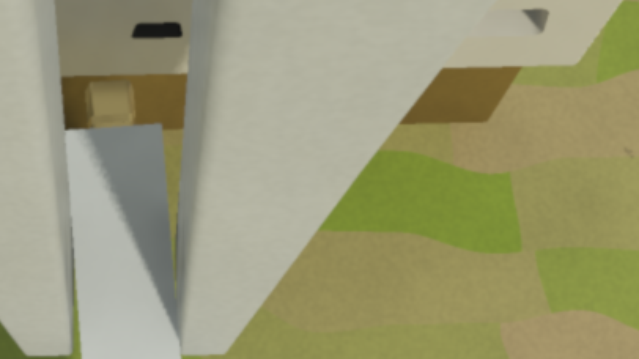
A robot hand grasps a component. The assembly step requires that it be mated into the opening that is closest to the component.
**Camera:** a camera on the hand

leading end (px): (109, 84)
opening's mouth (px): (157, 30)
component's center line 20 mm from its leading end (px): (125, 294)
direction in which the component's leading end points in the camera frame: [-0.08, -0.99, 0.09]
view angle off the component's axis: 73°
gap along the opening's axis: 5.1 mm
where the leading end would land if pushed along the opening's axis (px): (107, 36)

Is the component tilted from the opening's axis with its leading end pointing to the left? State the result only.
yes

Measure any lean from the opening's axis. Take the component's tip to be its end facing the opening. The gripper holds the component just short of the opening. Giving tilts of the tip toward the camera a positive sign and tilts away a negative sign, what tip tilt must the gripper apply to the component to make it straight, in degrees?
-9°

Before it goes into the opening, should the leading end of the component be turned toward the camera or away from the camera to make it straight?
away

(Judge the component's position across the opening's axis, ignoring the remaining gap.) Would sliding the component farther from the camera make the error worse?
Yes

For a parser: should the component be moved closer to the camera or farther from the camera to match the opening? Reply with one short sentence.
It should be moved closer to the camera.
